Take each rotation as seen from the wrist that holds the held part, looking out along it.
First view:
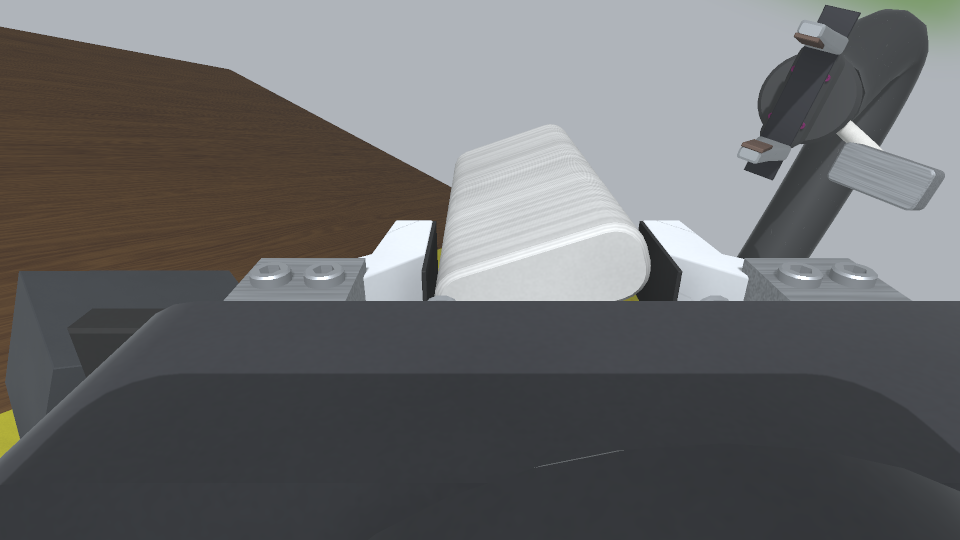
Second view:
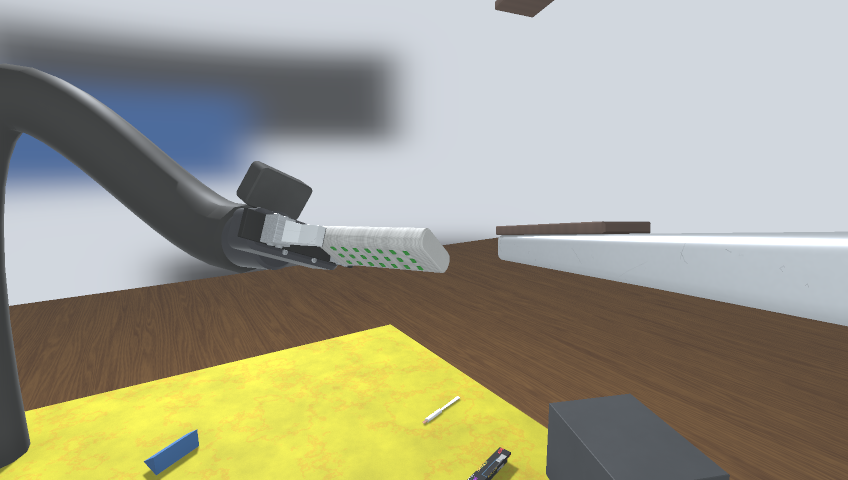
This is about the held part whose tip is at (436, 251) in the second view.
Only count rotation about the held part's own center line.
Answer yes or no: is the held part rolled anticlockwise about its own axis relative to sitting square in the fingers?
yes
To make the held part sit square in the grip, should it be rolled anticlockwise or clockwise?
clockwise
